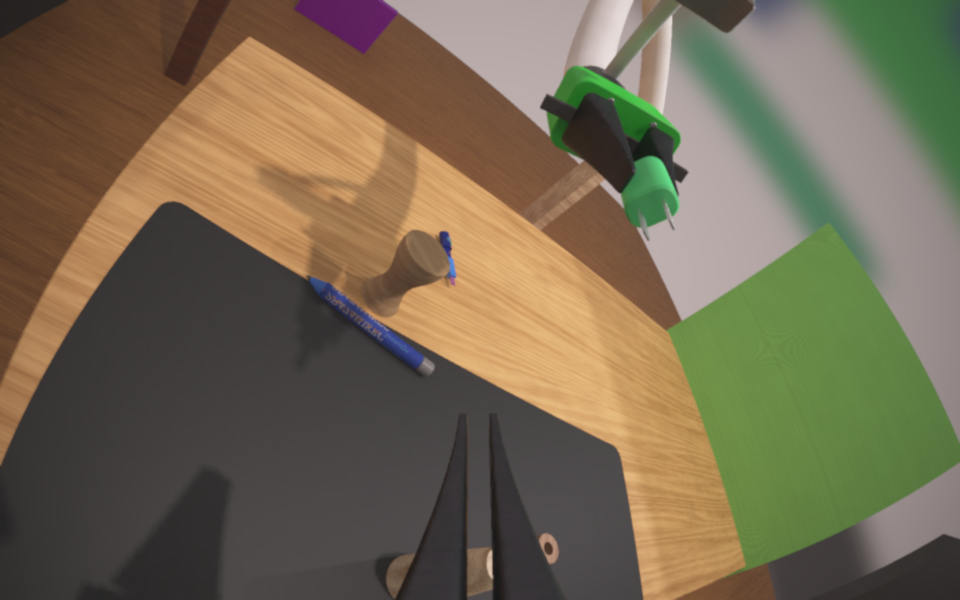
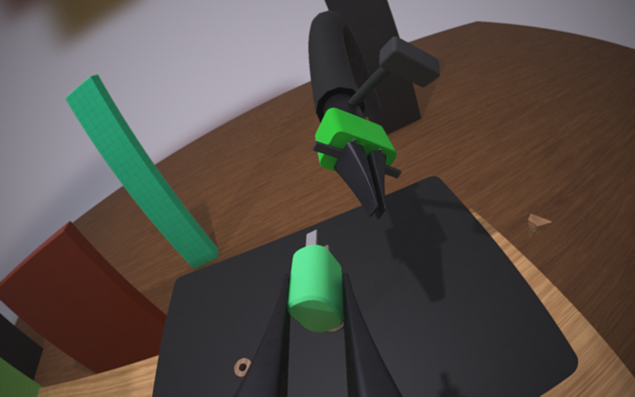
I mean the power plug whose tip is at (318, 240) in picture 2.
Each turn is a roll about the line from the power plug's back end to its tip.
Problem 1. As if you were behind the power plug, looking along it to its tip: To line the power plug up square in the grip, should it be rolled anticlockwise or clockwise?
clockwise

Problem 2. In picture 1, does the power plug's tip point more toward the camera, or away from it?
toward

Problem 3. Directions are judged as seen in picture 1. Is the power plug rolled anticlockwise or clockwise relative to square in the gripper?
clockwise
